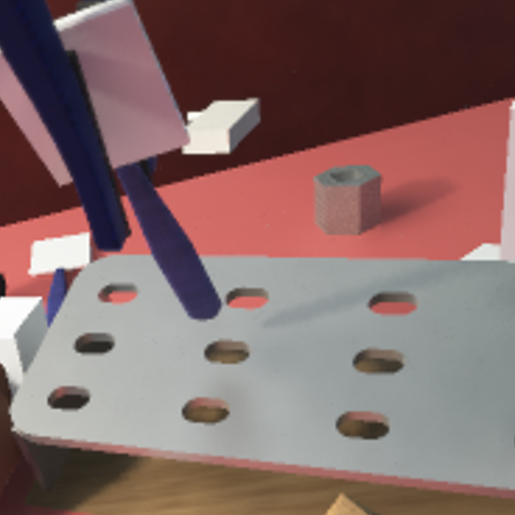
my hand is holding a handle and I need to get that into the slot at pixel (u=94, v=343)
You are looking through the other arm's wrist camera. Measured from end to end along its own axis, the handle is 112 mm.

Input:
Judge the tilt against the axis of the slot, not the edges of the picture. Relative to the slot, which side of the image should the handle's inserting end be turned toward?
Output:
Left
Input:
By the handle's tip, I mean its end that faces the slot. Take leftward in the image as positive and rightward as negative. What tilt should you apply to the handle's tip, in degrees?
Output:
9°
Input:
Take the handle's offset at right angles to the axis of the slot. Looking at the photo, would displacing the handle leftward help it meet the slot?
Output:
Yes
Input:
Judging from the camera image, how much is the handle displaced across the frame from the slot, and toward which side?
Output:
35.0 mm toward the right
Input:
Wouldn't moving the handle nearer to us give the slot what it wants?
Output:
No
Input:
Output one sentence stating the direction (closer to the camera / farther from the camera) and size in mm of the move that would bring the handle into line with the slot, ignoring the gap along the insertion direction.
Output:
Move it 20.2 mm farther from the camera.
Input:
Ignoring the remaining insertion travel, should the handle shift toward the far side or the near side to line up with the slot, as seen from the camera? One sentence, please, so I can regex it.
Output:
It should shift toward the far side.
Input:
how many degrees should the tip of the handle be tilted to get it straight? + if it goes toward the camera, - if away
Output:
+17°
